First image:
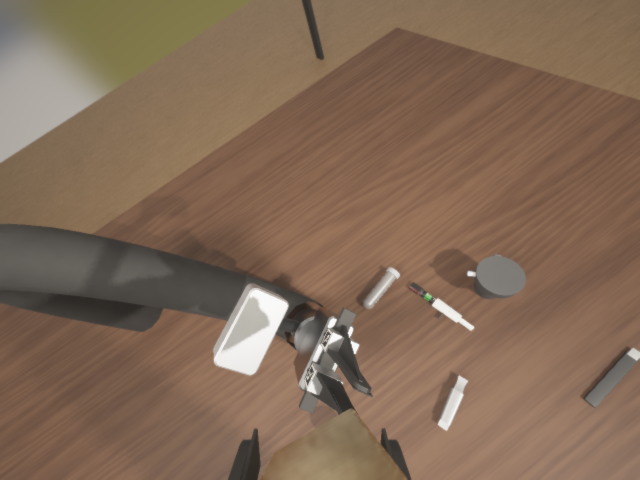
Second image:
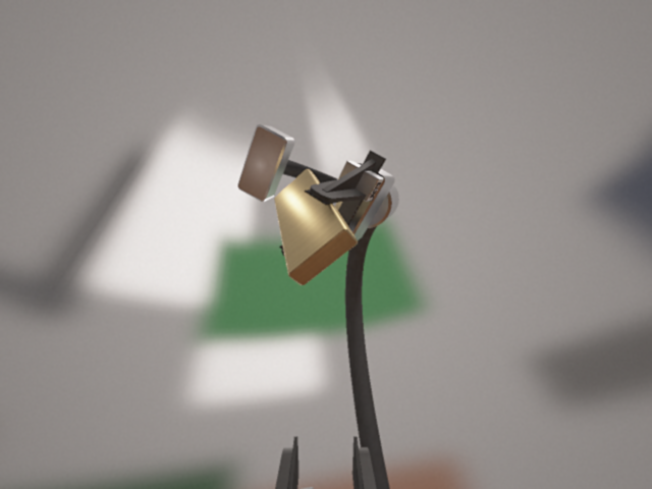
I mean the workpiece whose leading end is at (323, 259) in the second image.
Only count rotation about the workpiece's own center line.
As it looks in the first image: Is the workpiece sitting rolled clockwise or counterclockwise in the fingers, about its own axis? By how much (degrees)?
25° counterclockwise
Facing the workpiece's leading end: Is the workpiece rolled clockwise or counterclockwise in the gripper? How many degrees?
25° clockwise
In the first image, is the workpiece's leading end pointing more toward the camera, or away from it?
away
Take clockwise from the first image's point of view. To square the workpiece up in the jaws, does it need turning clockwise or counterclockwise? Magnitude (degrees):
25° clockwise
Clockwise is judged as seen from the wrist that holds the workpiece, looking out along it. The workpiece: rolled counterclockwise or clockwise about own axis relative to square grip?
counterclockwise
